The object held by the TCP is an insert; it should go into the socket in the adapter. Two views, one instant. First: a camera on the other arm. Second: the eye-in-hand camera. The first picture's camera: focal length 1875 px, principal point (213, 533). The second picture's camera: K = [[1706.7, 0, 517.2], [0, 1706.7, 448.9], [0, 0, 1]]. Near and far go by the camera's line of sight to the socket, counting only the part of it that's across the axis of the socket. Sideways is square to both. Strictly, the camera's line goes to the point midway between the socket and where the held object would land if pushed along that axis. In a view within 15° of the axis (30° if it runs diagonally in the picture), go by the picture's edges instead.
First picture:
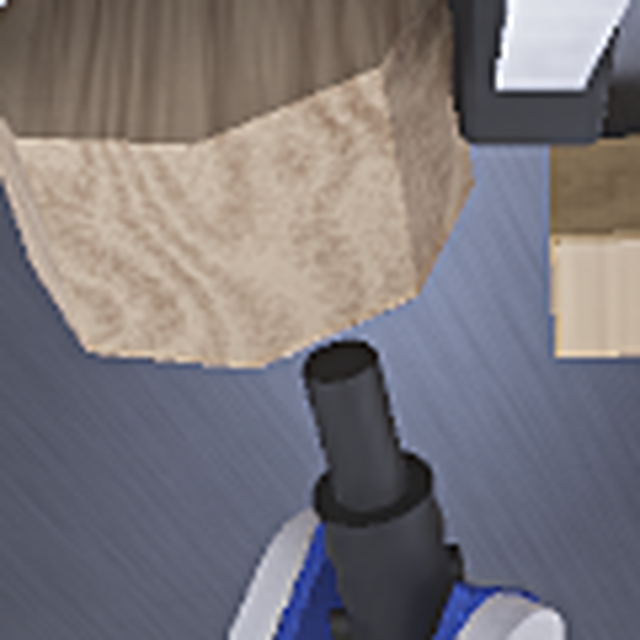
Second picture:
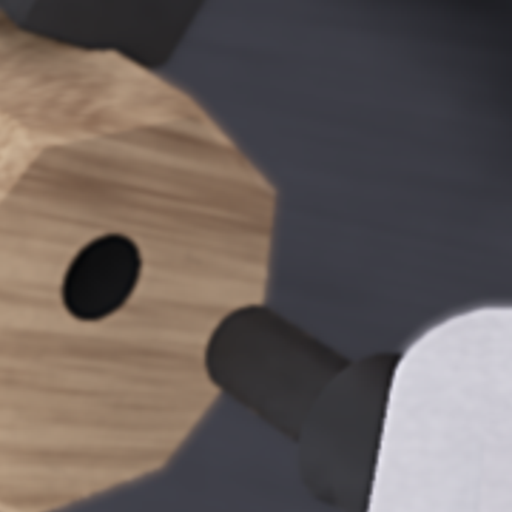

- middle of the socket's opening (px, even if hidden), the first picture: (295, 245)
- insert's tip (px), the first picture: (338, 360)
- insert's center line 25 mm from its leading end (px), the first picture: (403, 606)
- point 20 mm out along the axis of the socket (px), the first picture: (342, 450)
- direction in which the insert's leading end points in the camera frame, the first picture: [-0.25, -0.77, -0.59]
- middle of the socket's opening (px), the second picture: (102, 277)
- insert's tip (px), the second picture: (242, 346)
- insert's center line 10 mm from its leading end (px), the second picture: (341, 413)
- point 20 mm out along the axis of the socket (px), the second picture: (305, 420)
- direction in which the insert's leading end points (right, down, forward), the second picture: [-0.68, -0.43, 0.59]
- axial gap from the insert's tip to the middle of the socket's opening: 1.2 cm
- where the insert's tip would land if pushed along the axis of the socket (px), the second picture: (123, 264)
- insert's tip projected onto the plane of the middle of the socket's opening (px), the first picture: (310, 231)
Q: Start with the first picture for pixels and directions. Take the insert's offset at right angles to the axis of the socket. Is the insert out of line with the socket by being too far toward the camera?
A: No
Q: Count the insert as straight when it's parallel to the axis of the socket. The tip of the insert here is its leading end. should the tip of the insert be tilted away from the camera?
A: no
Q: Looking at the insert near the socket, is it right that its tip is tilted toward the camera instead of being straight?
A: No
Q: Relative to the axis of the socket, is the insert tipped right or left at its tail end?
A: right
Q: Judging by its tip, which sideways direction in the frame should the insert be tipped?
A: Right
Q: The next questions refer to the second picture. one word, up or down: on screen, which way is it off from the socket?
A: up
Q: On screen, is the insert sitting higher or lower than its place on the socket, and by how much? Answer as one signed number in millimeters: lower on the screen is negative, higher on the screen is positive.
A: +2 mm
